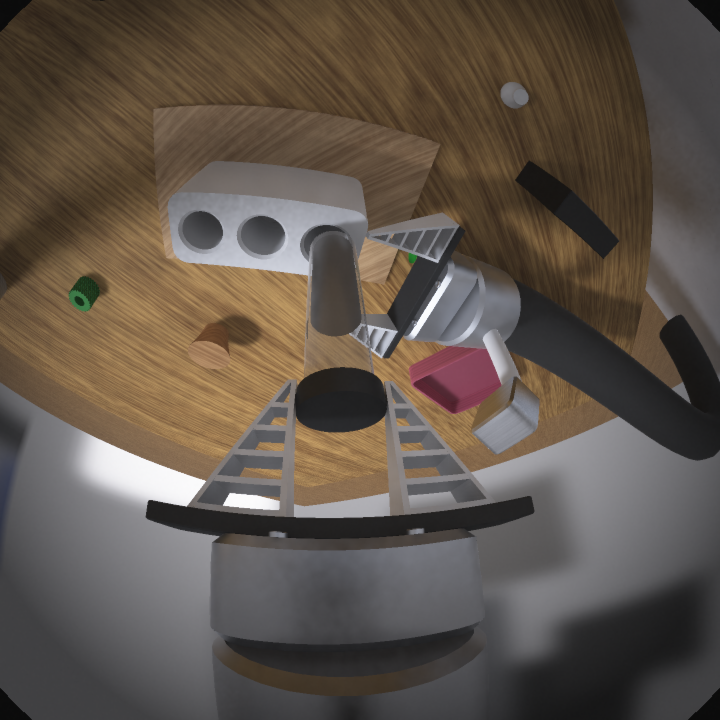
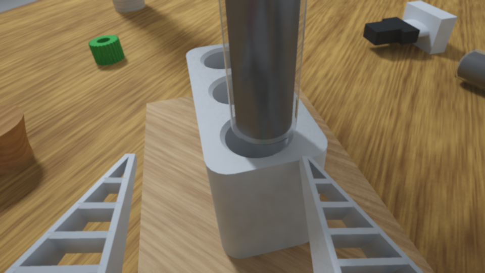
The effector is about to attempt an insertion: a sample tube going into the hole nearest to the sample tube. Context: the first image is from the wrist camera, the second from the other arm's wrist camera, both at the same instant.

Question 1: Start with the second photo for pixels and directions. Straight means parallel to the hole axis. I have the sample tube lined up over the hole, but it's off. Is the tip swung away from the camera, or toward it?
Away from the camera.
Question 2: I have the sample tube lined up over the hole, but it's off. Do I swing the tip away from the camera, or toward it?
Toward the camera.
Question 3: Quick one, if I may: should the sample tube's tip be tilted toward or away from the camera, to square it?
Toward
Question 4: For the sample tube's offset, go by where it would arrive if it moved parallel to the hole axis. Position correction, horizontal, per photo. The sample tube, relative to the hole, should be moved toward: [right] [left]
Left
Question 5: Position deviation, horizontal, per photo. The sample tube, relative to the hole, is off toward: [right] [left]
Right
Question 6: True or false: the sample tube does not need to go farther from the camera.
False
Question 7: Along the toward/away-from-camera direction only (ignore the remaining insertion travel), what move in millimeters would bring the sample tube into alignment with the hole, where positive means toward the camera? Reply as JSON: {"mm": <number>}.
{"mm": -2.9}
